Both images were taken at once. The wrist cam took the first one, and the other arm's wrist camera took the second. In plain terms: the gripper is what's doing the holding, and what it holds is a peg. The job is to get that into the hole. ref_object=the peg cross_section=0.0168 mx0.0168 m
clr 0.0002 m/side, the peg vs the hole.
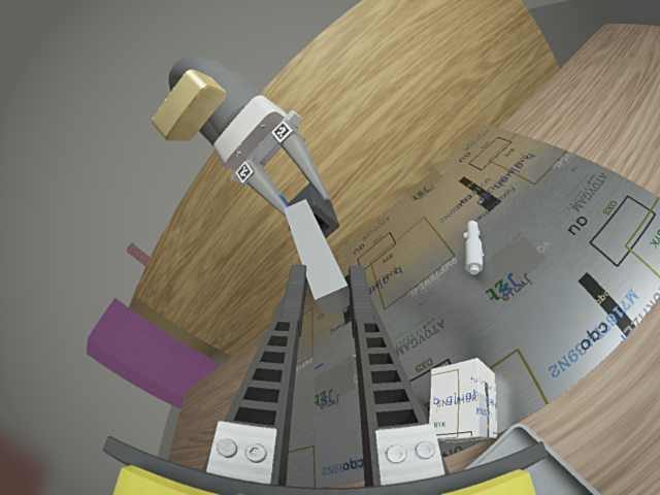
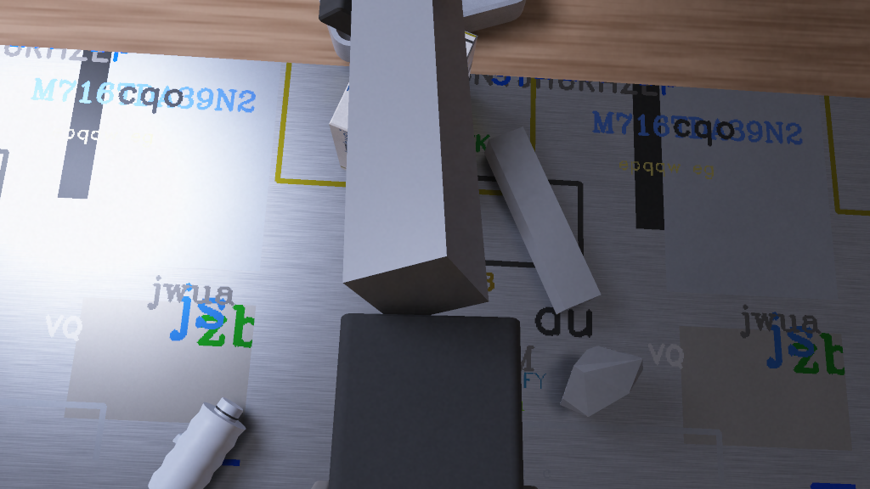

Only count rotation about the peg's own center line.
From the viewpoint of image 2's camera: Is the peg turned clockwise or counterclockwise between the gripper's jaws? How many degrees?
Clockwise, 18°
